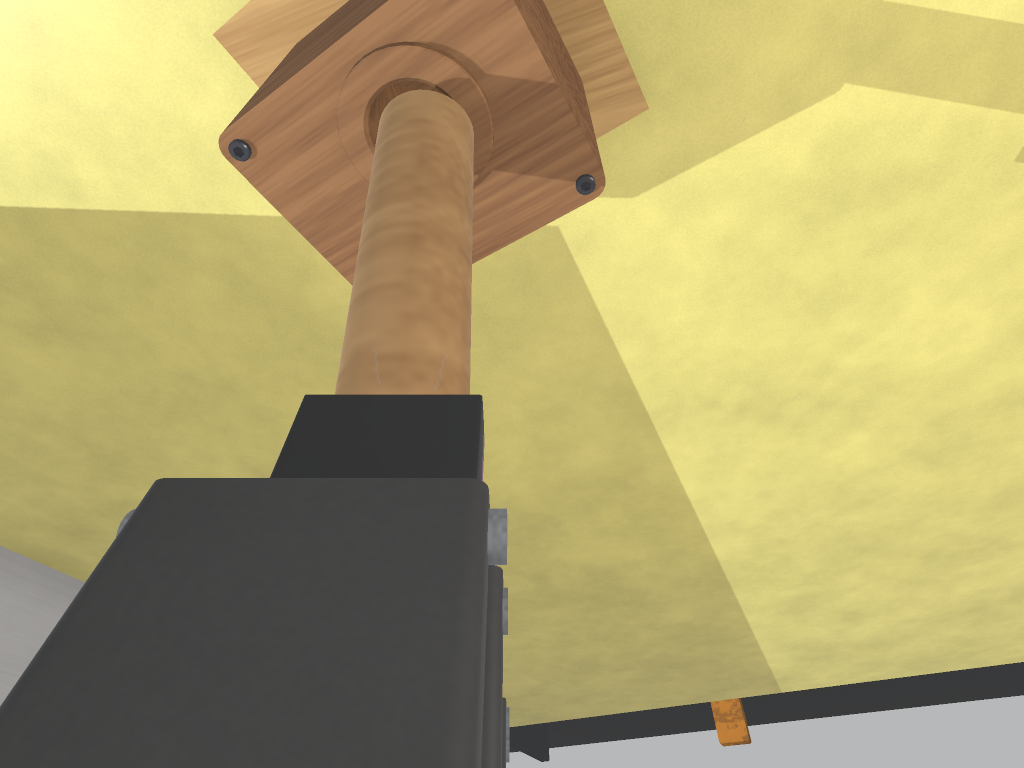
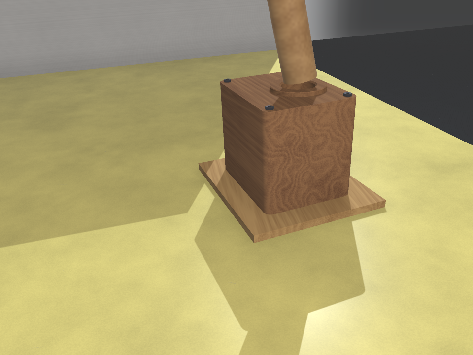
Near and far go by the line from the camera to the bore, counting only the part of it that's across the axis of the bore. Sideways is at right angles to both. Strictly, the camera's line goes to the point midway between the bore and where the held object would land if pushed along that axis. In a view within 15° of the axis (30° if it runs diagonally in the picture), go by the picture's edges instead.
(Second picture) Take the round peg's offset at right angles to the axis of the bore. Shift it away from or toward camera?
Away
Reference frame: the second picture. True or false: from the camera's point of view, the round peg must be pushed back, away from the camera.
True
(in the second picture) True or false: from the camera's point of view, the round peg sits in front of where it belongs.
True
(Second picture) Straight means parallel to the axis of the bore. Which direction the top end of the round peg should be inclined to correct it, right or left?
It should be inclined to the right.
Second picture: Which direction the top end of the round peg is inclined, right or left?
It is inclined to the left.
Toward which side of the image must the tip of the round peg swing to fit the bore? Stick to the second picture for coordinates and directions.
Left
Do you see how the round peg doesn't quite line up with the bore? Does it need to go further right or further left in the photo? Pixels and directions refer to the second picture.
It needs to go further left.
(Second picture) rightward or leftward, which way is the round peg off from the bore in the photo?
rightward
